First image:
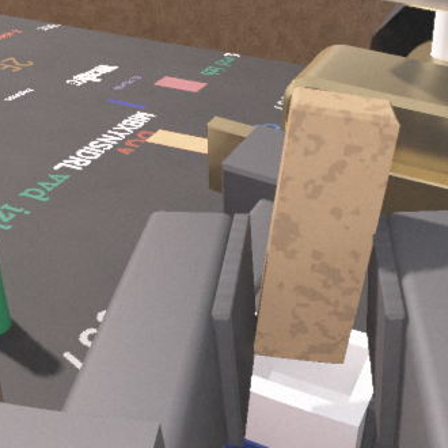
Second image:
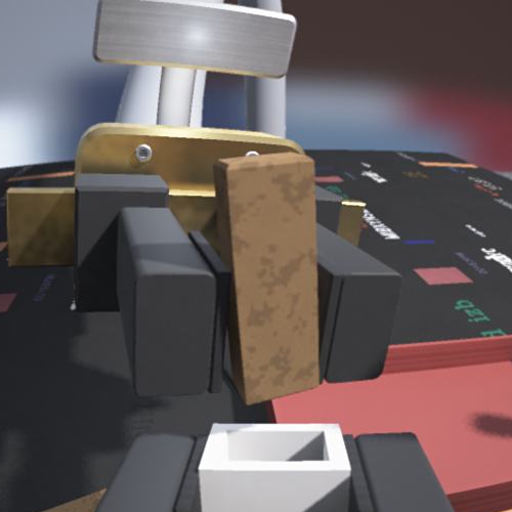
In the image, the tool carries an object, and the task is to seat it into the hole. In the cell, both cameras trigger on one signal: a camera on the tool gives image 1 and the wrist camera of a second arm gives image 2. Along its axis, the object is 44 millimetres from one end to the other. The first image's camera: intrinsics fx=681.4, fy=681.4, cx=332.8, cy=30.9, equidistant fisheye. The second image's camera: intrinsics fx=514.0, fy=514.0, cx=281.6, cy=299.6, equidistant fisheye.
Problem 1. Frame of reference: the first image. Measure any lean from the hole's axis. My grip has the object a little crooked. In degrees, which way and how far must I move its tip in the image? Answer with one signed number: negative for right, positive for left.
-7.2°
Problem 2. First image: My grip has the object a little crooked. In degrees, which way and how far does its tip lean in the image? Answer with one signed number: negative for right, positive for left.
7.2°
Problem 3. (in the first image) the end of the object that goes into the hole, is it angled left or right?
left
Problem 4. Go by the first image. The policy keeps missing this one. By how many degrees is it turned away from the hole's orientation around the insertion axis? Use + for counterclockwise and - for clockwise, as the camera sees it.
21.6°
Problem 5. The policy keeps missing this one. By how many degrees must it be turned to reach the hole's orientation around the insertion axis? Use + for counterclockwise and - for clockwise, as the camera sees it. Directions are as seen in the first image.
-21.6°
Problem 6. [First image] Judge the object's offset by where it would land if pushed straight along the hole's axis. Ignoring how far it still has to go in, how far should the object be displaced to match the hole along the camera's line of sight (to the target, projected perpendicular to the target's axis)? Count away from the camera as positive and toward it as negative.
+4.5 mm
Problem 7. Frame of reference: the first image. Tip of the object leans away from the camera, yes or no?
No
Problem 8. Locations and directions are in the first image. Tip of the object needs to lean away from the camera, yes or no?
Yes
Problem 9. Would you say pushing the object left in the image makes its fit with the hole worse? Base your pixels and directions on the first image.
Yes
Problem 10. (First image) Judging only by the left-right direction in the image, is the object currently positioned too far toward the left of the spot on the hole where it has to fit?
Yes
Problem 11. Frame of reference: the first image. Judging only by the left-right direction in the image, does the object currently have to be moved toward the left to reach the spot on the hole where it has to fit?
No
